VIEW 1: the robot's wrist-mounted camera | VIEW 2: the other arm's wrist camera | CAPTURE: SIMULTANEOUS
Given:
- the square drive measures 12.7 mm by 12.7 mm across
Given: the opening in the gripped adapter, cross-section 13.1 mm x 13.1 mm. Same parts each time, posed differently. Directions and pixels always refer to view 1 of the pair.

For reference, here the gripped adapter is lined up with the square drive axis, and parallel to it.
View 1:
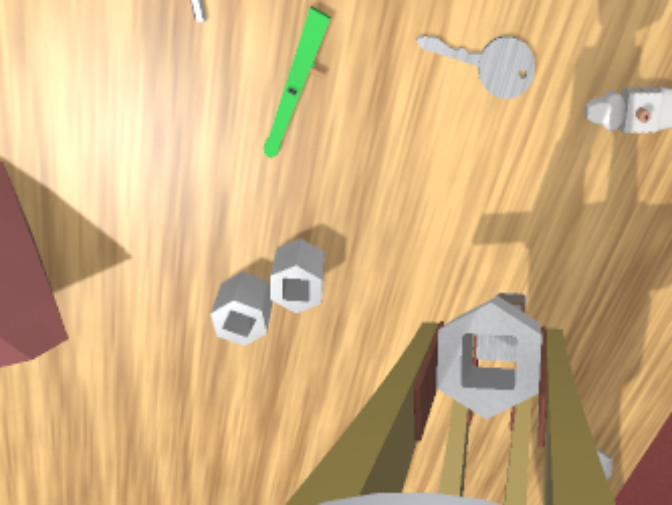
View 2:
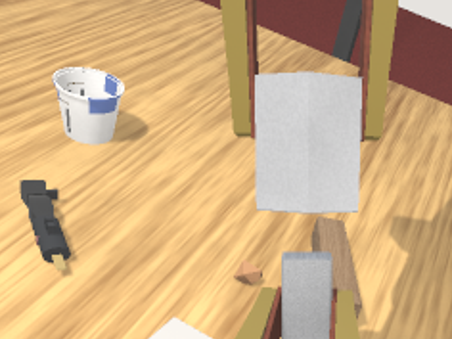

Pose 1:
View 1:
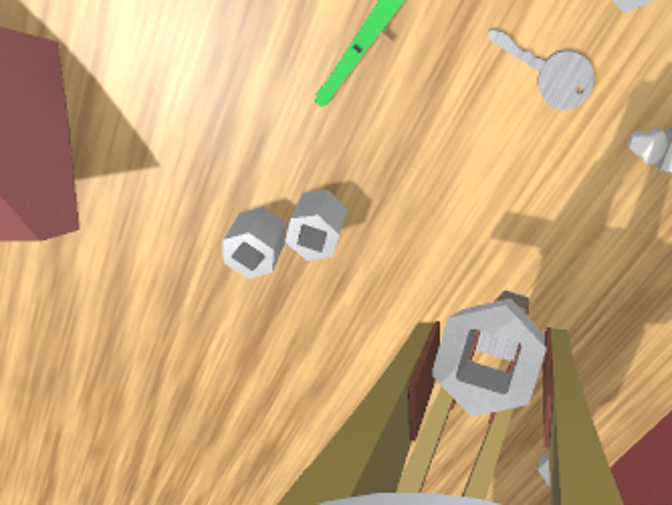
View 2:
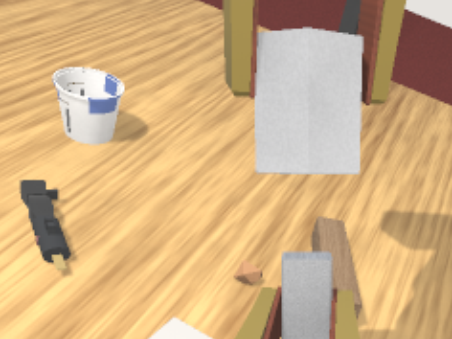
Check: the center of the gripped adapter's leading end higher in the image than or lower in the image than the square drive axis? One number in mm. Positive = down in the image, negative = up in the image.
0
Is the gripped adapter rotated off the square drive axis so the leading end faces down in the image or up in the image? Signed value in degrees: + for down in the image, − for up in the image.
0.1
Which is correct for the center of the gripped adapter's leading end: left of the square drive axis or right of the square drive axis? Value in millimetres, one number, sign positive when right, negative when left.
0
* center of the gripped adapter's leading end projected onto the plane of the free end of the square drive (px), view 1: (500, 337)

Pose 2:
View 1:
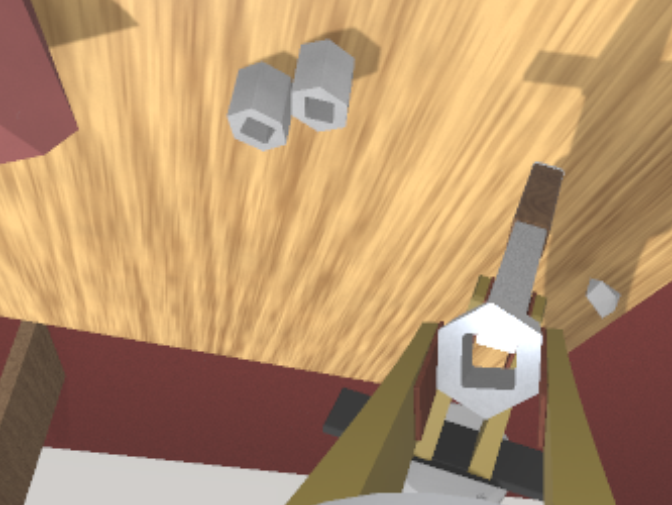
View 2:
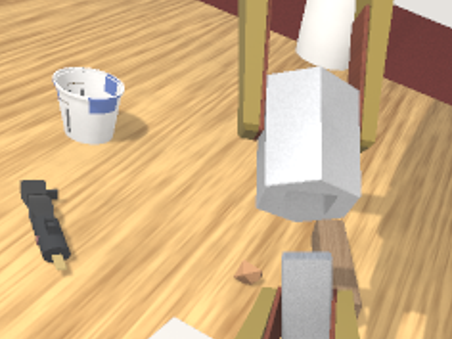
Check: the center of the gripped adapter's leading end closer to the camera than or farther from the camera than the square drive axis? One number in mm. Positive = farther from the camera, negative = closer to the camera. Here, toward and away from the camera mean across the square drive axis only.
-4
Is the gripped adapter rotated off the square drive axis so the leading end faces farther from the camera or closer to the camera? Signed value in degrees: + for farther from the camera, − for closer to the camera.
27.5
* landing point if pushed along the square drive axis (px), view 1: (502, 321)

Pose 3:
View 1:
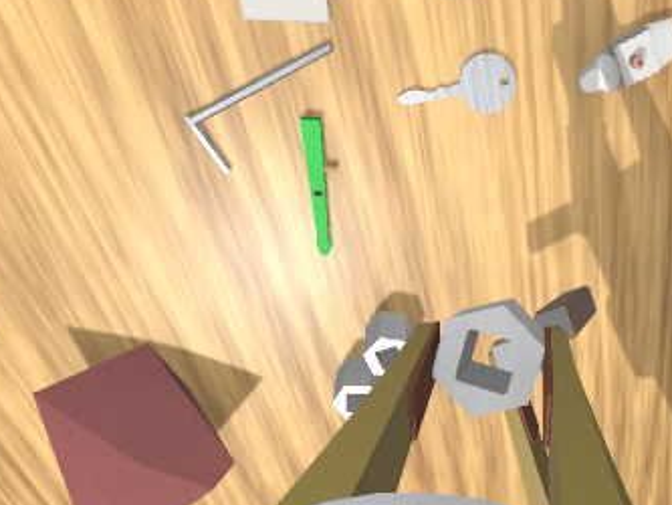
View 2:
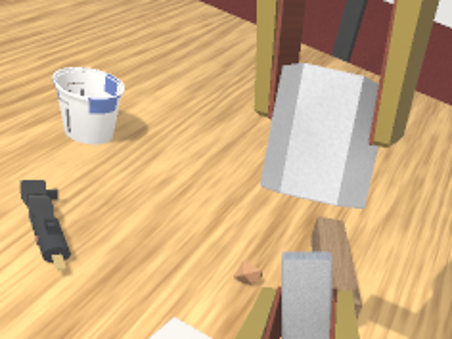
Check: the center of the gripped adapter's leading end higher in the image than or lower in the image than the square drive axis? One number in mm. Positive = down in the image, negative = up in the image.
-8
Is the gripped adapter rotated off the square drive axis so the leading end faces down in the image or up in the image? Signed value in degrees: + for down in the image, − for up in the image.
4.1
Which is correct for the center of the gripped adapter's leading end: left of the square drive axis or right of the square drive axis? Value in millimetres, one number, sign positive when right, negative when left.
-1
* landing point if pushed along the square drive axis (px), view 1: (511, 336)

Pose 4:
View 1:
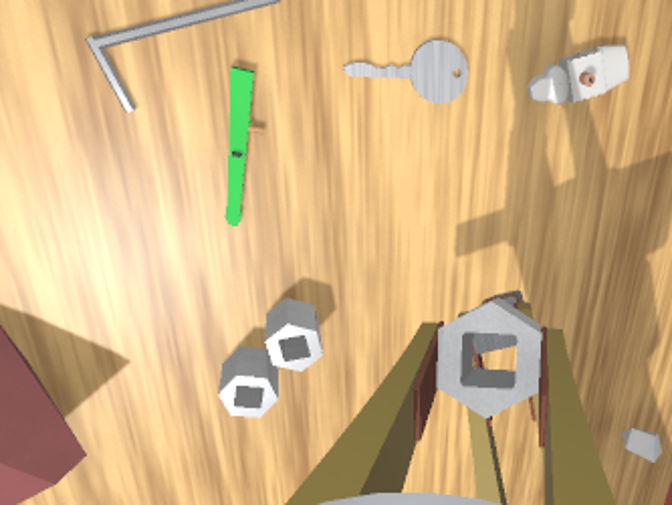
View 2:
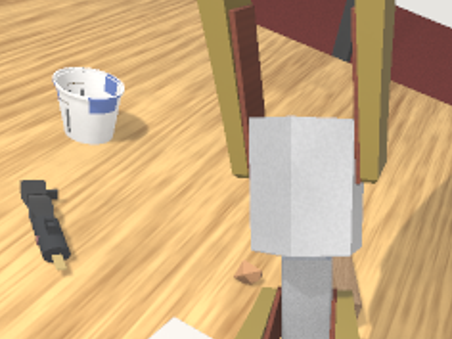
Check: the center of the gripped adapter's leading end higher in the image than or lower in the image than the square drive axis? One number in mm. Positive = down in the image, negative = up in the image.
5
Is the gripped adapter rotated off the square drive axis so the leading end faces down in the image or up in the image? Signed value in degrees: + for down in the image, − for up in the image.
0.0
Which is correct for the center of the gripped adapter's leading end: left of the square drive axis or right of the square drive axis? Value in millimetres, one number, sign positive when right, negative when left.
1
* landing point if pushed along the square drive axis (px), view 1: (496, 346)
